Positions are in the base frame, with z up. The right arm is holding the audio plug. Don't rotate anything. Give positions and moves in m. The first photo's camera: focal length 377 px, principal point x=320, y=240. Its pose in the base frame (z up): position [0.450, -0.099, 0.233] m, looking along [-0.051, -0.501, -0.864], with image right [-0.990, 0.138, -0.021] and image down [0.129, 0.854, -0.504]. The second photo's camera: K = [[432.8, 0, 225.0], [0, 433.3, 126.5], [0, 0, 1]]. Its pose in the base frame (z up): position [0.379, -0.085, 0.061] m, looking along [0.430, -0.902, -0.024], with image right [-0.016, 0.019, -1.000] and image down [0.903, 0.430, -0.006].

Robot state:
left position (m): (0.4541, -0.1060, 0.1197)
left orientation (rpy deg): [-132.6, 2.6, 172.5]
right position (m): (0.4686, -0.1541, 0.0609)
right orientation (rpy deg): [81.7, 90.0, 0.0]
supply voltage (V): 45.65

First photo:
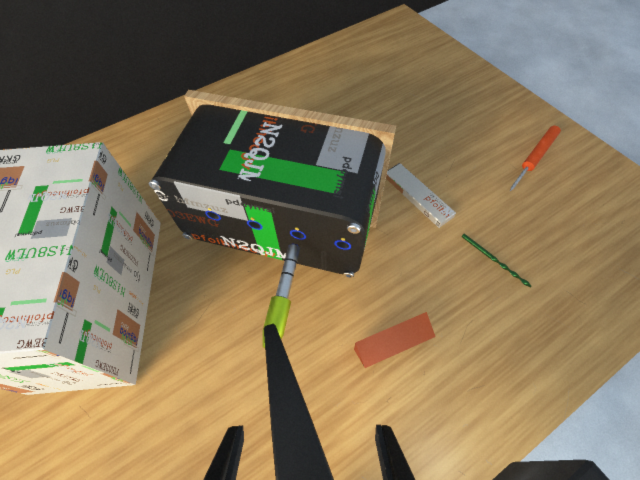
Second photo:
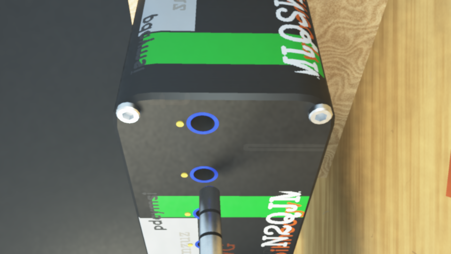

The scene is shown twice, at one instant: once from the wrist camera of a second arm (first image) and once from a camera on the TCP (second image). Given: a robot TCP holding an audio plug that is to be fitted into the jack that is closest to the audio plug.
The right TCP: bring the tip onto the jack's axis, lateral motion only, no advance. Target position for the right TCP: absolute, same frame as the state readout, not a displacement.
(0.4685, -0.1541, 0.0626)
